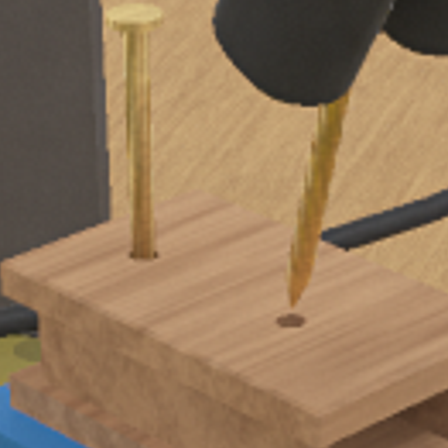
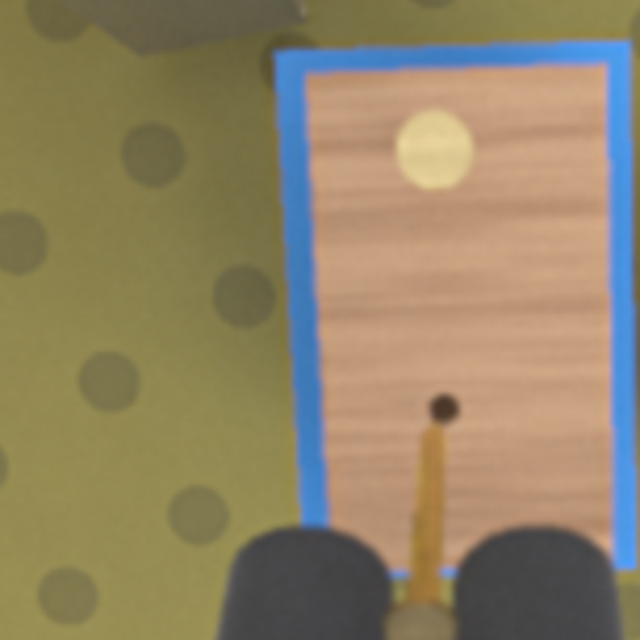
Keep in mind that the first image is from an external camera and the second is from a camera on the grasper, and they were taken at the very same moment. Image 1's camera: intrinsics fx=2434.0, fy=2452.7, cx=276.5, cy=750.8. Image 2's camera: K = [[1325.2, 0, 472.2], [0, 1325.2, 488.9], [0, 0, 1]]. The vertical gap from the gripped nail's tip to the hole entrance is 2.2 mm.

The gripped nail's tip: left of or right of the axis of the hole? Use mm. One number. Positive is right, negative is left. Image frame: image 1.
0.1

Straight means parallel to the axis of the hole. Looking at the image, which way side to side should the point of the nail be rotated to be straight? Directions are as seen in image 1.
Right

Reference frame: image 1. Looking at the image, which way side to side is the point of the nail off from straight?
Left

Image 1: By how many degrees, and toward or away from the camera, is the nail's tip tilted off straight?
12.7 degrees, away from the camera.

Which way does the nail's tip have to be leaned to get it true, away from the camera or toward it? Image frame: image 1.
Toward

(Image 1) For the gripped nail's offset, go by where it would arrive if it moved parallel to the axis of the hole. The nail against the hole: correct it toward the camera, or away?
away

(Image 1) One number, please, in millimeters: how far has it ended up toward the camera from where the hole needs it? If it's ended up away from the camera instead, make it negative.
+1.5 mm
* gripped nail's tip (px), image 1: (291, 307)
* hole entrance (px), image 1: (291, 321)
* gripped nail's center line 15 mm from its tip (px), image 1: (317, 182)
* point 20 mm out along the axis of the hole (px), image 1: (290, 129)
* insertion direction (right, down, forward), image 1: [0.01, 0.81, 0.58]
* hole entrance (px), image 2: (444, 409)
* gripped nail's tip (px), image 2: (434, 423)
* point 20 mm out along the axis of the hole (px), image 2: (445, 435)
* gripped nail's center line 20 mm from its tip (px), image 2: (428, 516)
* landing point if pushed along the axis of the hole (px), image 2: (434, 421)
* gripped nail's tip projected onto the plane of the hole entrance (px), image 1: (291, 327)
